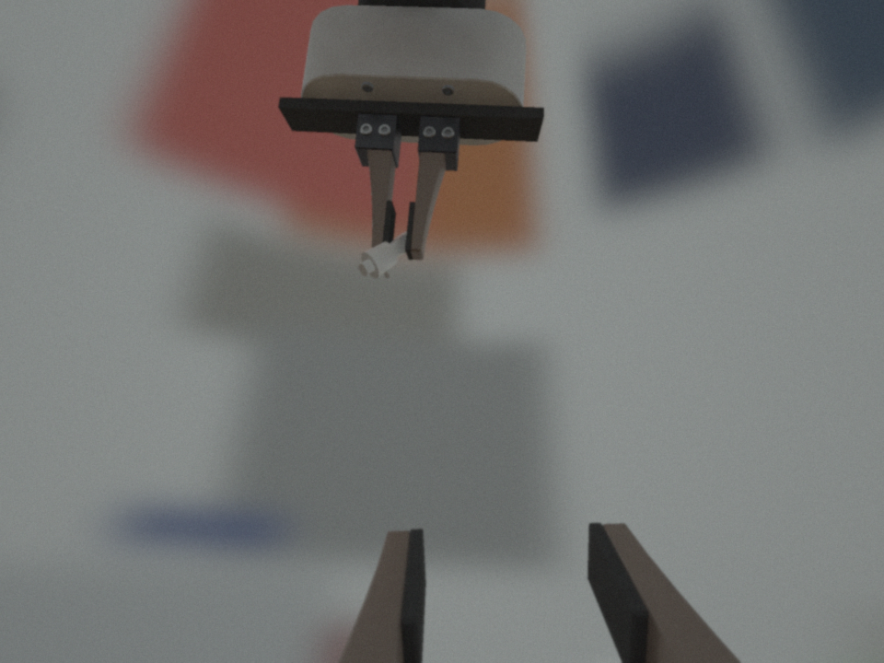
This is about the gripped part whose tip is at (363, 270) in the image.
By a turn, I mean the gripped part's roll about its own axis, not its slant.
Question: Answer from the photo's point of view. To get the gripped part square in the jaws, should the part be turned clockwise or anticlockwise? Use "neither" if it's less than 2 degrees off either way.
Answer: Clockwise

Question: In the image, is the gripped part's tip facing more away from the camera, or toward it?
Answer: Toward
